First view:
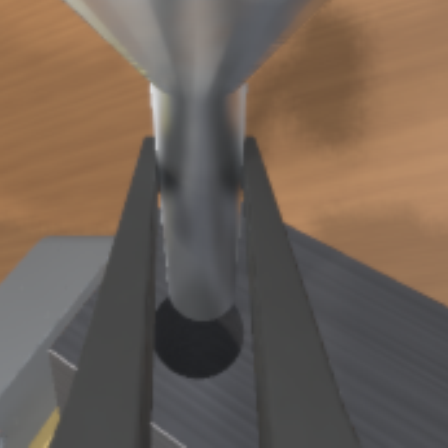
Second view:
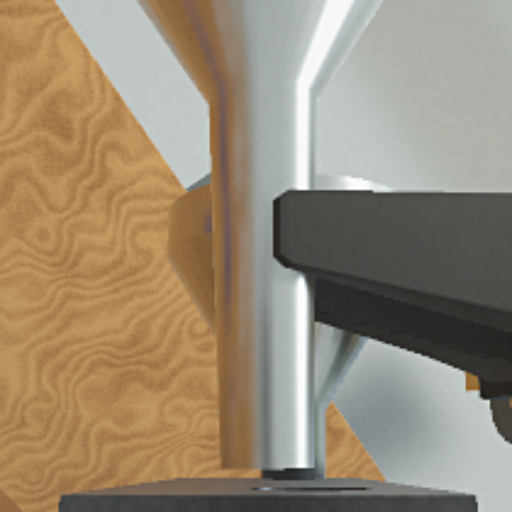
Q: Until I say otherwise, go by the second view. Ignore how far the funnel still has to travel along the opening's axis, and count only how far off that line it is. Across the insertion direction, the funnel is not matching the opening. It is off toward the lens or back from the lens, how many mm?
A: Toward the lens, 2.4 mm.
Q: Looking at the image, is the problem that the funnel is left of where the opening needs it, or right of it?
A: It's left of it.
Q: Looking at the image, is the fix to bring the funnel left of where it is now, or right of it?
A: The fix is to bring it right.
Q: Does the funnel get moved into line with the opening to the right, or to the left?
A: right
